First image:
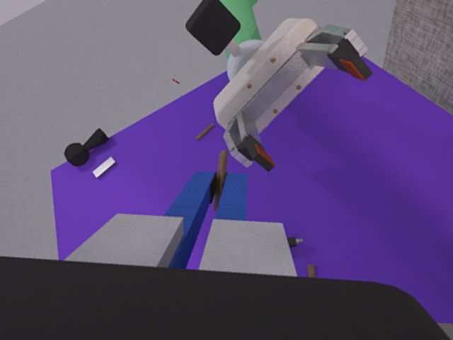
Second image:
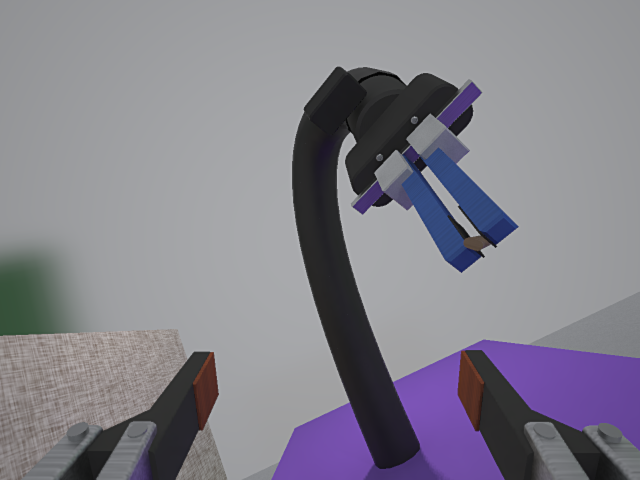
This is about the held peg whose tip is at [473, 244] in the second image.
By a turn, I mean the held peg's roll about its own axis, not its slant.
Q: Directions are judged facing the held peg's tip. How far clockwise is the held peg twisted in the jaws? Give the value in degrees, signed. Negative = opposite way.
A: -30
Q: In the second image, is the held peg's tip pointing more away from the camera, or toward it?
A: toward
